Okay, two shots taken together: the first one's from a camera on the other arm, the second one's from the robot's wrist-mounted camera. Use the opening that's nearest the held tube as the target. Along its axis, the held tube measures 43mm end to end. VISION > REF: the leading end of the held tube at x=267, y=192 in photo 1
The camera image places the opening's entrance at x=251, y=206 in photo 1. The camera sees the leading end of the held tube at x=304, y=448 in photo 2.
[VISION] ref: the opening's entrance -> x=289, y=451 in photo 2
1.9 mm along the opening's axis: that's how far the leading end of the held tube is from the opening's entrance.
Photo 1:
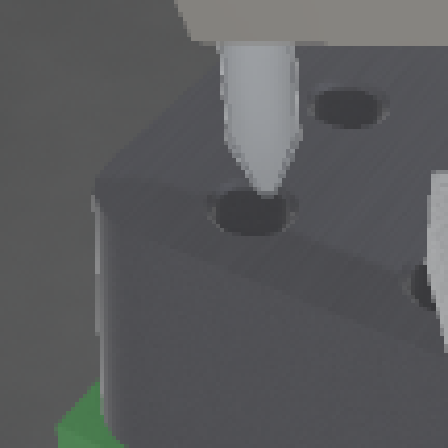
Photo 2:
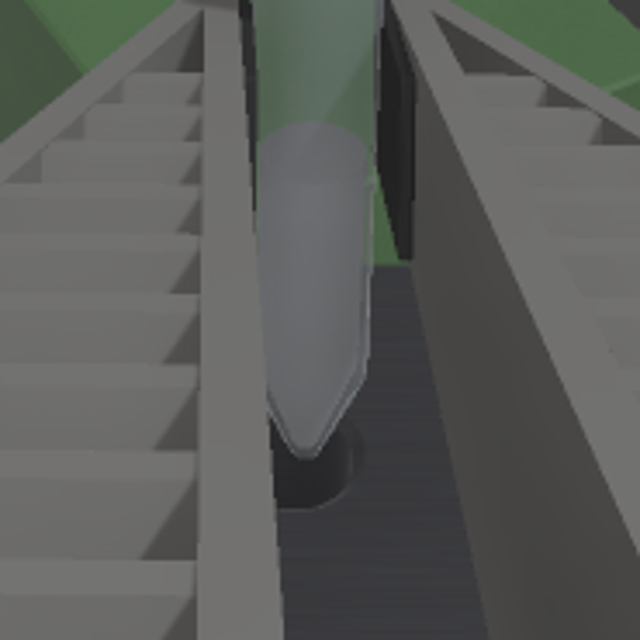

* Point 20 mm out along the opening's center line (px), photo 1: x=256, y=56
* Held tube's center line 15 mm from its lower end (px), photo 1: x=258, y=77
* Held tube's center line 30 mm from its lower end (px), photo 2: x=315, y=83
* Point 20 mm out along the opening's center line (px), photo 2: x=296, y=239
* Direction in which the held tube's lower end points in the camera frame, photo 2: [0.00, 0.89, 0.45]
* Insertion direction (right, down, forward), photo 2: [0.00, 0.84, 0.55]
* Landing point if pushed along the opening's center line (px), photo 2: x=303, y=467
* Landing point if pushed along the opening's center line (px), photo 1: x=266, y=206

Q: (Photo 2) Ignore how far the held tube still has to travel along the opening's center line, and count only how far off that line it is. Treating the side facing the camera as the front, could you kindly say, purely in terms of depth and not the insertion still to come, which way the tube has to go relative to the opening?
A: Toward the back

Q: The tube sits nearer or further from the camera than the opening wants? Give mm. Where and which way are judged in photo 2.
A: Nearer, 1.3 mm.

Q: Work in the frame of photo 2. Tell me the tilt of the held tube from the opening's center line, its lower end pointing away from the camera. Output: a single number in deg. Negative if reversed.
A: -6

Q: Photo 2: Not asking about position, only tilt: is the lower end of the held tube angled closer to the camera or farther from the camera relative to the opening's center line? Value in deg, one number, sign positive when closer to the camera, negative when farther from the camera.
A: 6

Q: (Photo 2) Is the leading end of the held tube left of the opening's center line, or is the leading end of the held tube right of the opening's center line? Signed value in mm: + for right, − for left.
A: 1.1

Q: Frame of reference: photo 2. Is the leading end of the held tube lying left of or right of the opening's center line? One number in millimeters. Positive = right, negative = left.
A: 1.1

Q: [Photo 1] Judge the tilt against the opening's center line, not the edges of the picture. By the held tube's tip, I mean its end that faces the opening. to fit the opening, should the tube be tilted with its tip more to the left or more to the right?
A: left

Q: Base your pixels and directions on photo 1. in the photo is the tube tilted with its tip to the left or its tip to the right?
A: right
